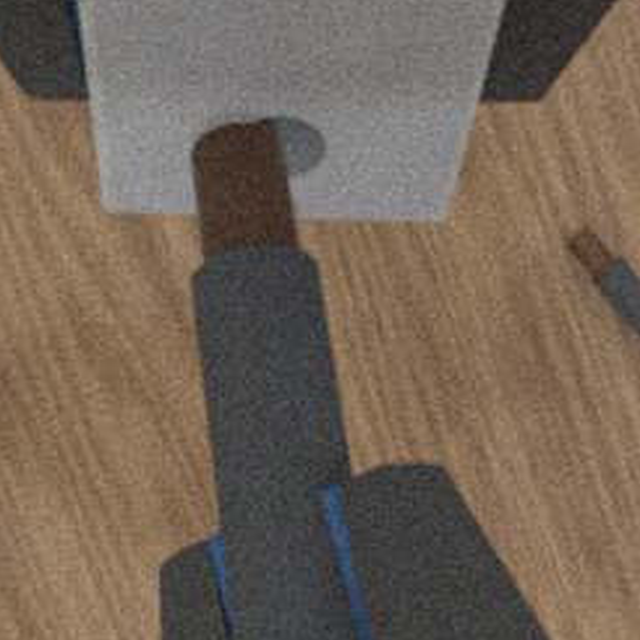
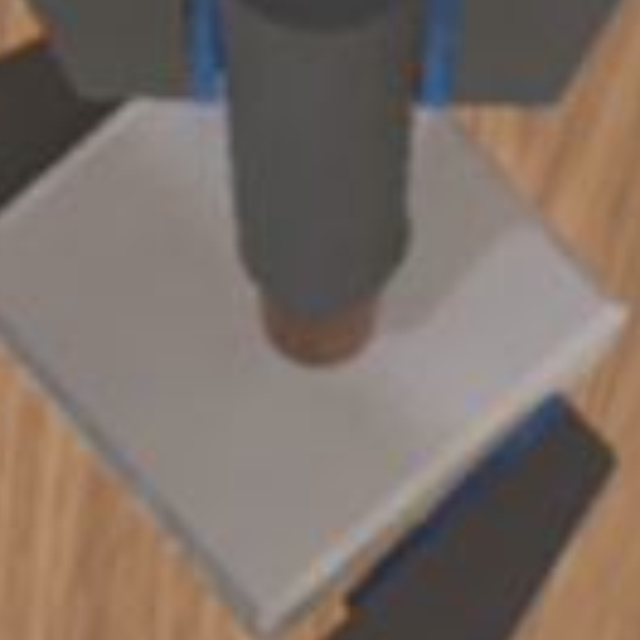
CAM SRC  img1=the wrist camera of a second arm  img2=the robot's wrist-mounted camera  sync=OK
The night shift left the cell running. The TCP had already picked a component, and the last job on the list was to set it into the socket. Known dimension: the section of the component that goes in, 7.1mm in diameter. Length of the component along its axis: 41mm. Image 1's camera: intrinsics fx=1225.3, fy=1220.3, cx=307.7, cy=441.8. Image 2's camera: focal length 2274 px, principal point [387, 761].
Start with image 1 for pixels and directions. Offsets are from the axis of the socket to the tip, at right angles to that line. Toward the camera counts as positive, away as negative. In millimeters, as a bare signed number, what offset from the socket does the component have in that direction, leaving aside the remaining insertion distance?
6.0
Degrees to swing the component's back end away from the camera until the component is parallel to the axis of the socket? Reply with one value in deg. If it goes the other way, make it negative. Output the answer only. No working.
-7.1
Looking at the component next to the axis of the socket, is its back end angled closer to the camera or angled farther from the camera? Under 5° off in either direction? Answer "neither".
farther
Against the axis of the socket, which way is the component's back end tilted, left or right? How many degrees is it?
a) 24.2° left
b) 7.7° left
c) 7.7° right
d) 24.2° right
c
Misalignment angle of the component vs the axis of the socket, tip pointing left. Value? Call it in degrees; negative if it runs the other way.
7.7
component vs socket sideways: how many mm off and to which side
3.5 mm, left
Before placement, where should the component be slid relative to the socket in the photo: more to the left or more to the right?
It should be slid more to the right.
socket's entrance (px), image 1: [280, 148]
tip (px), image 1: [236, 149]
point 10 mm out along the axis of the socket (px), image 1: [281, 246]
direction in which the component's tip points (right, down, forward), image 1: [-0.14, -0.93, 0.35]
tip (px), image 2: [320, 315]
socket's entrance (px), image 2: [352, 229]
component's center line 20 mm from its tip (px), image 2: [320, 161]
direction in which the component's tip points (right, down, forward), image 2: [-0.03, 0.21, 0.98]
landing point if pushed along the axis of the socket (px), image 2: [319, 335]
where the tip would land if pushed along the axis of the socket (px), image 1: [237, 94]
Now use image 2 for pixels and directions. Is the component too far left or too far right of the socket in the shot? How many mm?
Left, 2.0 mm
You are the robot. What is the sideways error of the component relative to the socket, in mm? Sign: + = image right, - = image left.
-2.0 mm
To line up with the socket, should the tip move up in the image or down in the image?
up
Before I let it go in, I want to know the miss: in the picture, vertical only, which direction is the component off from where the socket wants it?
Down
